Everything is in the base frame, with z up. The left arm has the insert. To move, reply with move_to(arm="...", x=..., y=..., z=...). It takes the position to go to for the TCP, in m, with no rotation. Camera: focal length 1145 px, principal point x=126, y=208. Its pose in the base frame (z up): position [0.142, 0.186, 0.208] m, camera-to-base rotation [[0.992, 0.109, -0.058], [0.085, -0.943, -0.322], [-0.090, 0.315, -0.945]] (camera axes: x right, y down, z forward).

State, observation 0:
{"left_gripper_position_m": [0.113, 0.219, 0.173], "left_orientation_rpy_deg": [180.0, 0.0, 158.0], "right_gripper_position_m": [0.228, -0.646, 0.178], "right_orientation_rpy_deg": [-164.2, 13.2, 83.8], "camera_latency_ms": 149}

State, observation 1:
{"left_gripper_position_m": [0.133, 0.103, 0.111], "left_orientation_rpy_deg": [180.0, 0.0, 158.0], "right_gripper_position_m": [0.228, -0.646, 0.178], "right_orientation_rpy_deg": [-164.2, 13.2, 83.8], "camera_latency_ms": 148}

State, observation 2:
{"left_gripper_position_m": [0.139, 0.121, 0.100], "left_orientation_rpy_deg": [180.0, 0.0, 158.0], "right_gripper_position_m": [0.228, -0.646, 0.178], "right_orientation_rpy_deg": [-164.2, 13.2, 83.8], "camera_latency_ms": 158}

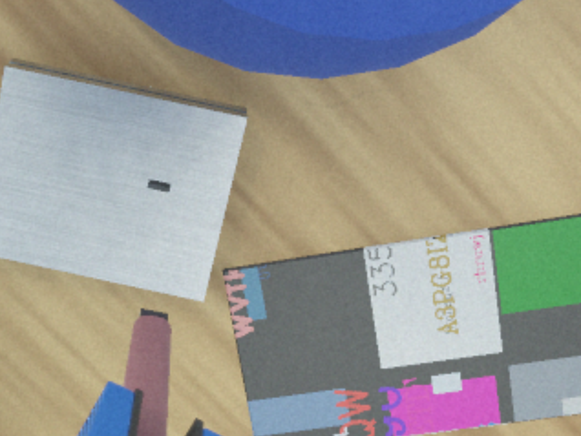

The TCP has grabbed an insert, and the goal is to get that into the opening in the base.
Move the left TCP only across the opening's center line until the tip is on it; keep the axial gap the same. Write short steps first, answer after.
Now at [0.139, 0.121, 0.100]
Move by [-0.003, 0.000, 0.000]
x: 0.139 - 0.003 = 0.136
y: 0.121 + 0.000 = 0.121
z: 0.100 + 0.000 = 0.100
Answer: move_to(arm="left", x=0.136, y=0.121, z=0.100)
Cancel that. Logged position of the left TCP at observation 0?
[0.113, 0.219, 0.173]
